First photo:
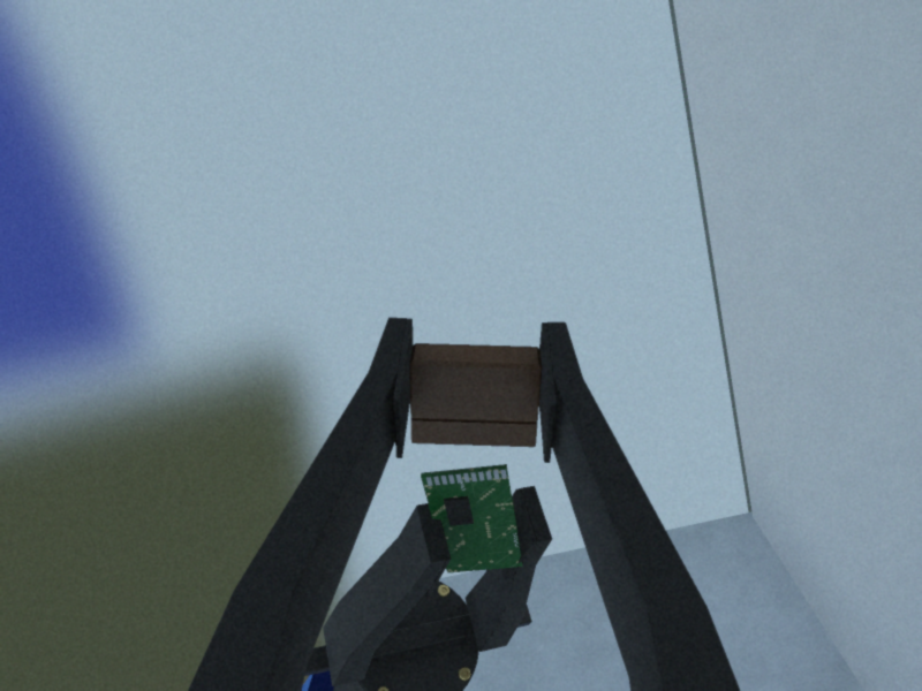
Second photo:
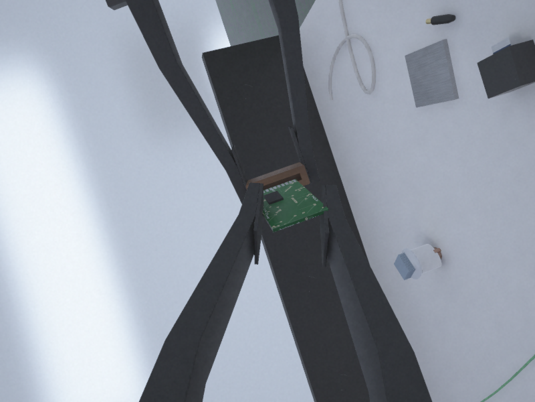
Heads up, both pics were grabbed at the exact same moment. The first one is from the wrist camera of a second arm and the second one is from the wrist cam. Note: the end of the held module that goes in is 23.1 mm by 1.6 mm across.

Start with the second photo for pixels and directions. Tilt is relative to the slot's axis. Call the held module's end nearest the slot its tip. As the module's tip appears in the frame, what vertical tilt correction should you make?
Tip tilted down

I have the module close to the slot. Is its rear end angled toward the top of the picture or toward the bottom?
Bottom

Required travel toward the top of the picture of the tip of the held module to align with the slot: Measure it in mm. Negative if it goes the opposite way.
0.5

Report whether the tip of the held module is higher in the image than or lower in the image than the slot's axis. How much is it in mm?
0.5 mm lower

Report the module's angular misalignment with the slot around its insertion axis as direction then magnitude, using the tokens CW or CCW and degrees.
CW 2

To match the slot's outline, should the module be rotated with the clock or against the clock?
against

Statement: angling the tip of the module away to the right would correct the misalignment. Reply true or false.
true

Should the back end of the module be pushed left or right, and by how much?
Left, 12°

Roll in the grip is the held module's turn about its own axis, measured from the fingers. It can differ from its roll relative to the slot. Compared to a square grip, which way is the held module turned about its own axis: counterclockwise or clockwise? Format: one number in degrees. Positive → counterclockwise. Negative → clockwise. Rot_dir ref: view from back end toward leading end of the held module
17
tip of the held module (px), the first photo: (463, 470)
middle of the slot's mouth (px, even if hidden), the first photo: (473, 433)
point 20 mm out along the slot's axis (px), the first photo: (472, 493)
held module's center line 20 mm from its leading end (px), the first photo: (473, 515)
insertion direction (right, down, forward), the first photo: [0.01, -0.87, -0.50]
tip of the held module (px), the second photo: (273, 188)
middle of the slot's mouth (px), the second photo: (277, 184)
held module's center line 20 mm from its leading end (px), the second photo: (283, 200)
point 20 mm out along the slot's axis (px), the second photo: (279, 189)
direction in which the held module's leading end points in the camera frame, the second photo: [-0.21, -0.29, 0.93]
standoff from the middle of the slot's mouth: 11.9 mm
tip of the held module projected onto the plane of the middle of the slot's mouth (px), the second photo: (273, 185)
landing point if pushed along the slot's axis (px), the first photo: (464, 433)

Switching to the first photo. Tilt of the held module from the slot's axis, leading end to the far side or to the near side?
near side

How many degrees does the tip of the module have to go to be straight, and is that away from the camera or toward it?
12°, away from the camera
